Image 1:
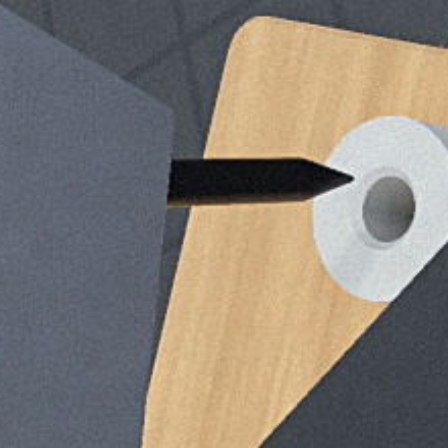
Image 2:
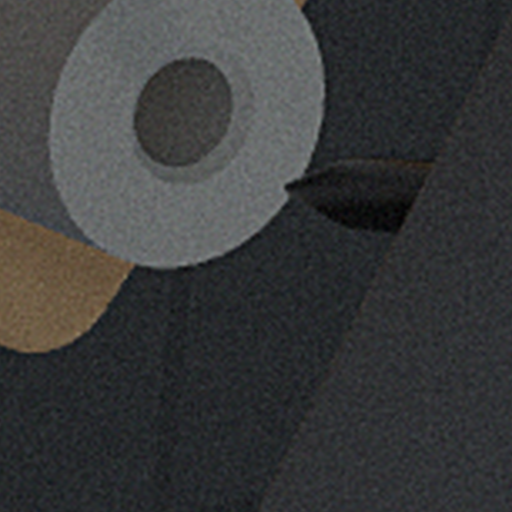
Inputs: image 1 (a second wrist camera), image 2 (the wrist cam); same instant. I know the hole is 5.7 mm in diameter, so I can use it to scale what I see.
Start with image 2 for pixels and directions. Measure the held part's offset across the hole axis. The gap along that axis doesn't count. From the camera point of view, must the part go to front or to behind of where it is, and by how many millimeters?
To front, 1.7 mm
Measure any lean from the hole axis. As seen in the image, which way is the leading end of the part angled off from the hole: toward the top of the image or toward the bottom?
bottom
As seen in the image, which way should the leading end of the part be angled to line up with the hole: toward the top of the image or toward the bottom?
top
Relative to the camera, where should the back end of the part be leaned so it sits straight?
Away from the camera
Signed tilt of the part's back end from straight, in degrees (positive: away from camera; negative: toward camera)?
-8°
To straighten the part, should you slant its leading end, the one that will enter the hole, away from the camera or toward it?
toward
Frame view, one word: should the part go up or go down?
up
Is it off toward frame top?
No
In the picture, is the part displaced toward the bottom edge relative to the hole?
Yes
